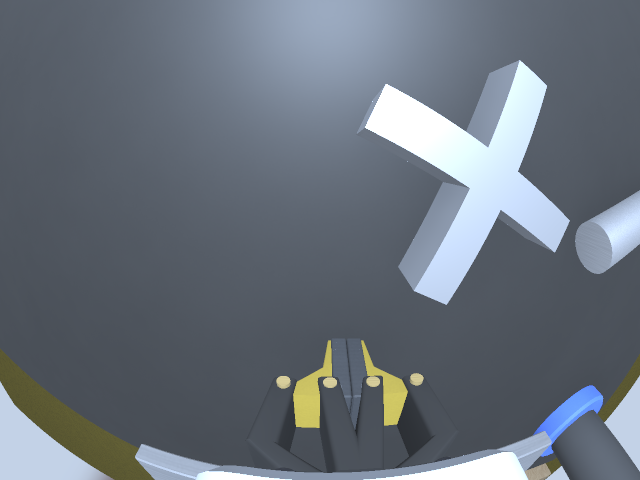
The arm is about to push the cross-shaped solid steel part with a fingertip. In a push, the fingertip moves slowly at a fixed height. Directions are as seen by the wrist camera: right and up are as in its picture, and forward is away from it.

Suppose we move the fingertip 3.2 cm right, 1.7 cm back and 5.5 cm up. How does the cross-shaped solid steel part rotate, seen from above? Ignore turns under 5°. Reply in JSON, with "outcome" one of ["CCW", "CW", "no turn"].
{"outcome": "no turn"}

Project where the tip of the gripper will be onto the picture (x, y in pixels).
(439, 228)

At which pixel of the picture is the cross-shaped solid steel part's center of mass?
(479, 176)

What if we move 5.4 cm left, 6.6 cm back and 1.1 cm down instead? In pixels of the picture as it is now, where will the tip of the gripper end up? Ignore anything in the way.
(153, 475)
